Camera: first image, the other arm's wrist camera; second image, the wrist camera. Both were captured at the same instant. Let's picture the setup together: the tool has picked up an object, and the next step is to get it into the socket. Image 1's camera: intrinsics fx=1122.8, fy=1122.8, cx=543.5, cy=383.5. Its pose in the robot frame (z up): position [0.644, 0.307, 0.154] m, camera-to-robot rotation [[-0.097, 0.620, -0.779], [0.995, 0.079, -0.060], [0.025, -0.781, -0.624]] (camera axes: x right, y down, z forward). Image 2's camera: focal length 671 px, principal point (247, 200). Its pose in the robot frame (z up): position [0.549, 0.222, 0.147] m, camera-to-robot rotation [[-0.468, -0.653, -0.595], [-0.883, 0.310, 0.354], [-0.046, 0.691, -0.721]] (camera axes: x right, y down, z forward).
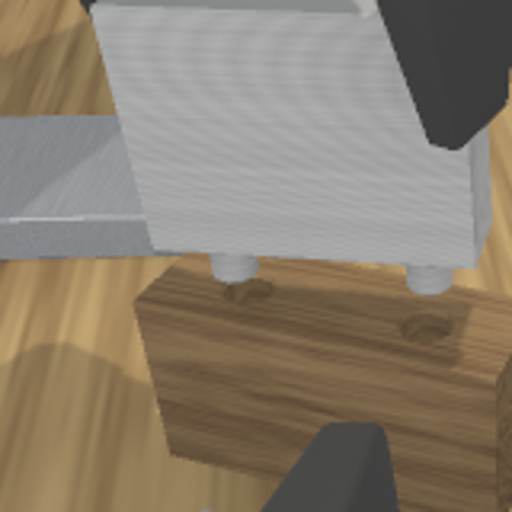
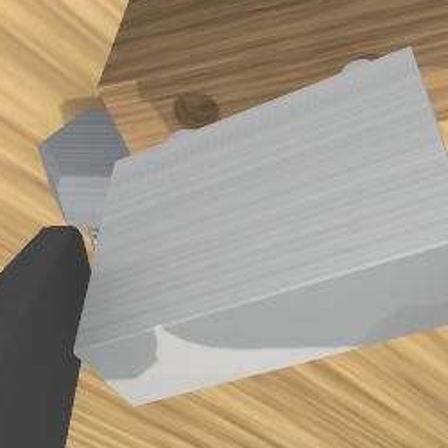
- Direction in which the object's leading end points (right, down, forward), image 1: [0.02, 0.79, 0.62]
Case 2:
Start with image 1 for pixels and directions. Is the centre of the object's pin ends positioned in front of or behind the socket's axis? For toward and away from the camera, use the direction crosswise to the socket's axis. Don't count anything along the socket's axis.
In front
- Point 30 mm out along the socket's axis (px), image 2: (278, 202)
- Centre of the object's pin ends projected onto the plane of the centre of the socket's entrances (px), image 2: (271, 88)
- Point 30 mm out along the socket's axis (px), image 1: (318, 155)
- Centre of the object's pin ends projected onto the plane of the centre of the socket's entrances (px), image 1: (336, 314)
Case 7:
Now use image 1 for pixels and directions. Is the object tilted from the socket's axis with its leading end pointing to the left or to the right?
Right
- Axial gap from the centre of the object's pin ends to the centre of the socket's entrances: 8 mm
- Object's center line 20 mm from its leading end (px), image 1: (316, 175)
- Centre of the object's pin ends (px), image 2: (270, 111)
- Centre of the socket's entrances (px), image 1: (335, 306)
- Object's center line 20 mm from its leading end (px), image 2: (272, 183)
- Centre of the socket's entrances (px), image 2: (280, 96)
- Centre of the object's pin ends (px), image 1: (332, 279)
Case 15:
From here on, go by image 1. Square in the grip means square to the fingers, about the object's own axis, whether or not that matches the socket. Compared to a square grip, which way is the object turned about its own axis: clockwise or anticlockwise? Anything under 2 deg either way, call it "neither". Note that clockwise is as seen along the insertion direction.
Anticlockwise
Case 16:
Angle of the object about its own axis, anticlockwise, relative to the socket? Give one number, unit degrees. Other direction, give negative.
10
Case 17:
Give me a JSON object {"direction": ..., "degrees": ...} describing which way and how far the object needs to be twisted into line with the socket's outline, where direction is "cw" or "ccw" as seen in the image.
{"direction": "cw", "degrees": 10}
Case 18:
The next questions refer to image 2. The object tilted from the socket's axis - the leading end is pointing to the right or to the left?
Left
